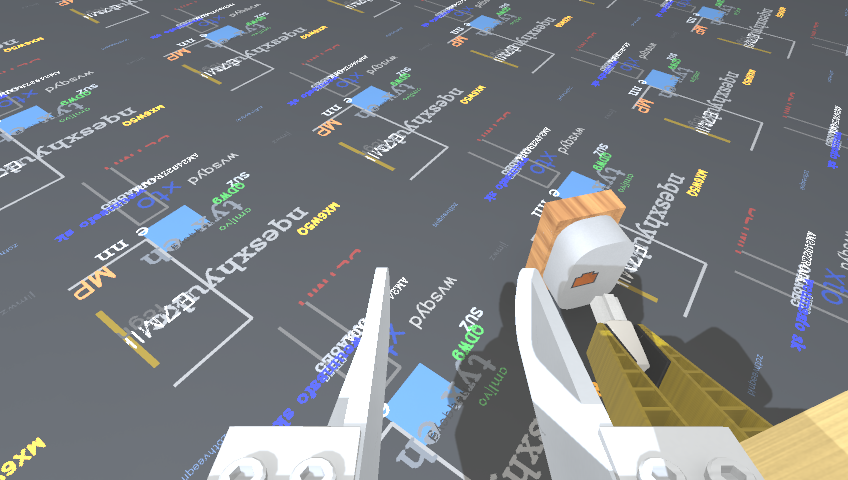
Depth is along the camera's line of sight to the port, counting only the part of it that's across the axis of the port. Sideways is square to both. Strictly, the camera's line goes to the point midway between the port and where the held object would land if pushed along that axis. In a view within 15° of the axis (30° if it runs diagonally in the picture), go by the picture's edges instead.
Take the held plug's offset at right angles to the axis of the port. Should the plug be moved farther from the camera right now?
Yes
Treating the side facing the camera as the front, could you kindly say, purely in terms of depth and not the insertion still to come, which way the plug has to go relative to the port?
Toward the back
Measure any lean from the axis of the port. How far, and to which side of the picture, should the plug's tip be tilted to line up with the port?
10° to the left
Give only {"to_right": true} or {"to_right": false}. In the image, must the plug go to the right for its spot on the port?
{"to_right": false}
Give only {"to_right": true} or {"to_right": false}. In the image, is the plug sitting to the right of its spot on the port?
{"to_right": true}
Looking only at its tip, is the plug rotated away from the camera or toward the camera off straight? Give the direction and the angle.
Away from the camera, 7°
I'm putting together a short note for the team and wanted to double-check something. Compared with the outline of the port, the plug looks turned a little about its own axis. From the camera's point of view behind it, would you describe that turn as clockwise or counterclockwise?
Clockwise
